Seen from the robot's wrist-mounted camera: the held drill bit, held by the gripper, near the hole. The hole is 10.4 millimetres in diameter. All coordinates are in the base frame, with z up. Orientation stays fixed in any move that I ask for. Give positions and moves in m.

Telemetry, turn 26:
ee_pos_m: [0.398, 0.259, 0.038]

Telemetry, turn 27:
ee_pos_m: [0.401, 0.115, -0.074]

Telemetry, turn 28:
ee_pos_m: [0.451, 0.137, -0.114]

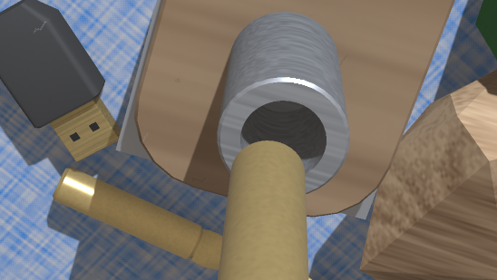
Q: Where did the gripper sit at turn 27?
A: [0.401, 0.115, -0.074]
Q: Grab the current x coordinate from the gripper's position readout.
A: 0.451 m
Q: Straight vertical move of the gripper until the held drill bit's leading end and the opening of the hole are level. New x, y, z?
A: [0.451, 0.137, -0.118]
